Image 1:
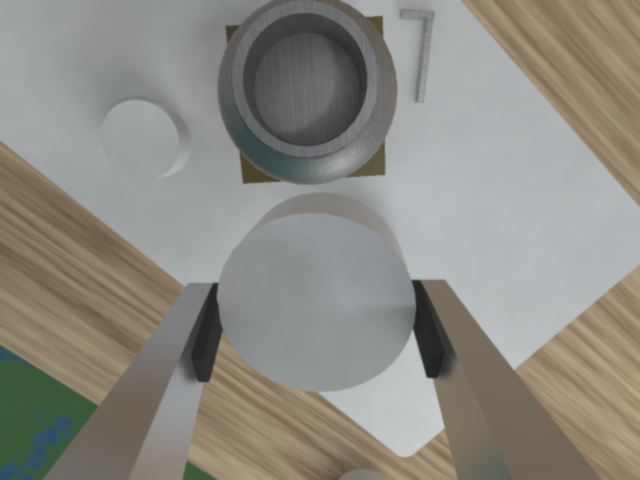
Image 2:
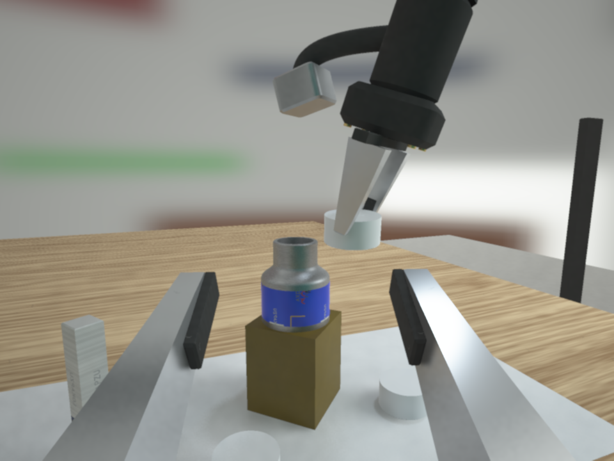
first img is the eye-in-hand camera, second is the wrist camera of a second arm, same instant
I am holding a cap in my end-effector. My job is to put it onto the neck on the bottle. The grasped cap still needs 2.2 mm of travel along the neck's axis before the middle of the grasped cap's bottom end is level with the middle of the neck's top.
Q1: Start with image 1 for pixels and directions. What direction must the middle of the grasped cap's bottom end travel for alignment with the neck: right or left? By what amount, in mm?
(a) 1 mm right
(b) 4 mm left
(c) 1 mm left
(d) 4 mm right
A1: b

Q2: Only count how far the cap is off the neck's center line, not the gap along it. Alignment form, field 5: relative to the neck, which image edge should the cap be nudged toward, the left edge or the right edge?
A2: Left edge
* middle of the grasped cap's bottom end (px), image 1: (322, 271)
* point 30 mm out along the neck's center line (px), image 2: (295, 198)
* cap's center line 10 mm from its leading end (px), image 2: (352, 227)
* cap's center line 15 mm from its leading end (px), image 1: (316, 300)

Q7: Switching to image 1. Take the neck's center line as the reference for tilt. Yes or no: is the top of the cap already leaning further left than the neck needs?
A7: yes

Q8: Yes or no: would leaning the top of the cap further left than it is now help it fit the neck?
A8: no
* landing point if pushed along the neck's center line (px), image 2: (351, 244)

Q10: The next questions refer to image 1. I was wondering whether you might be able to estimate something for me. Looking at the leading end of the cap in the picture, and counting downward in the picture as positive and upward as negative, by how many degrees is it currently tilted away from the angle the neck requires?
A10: -3°

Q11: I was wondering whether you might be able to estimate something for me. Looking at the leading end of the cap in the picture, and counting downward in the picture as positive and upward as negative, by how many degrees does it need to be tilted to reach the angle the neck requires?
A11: +3°

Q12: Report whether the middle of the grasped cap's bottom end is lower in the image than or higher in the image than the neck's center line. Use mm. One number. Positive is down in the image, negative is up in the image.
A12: 41

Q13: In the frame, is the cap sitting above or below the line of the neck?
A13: Below
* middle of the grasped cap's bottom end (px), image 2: (351, 241)
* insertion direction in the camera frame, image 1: [-0.01, -0.26, 0.97]
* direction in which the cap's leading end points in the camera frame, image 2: [0.00, 0.96, 0.27]
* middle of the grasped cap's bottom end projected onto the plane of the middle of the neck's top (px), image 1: (322, 268)
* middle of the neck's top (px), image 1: (305, 82)
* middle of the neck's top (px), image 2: (295, 240)
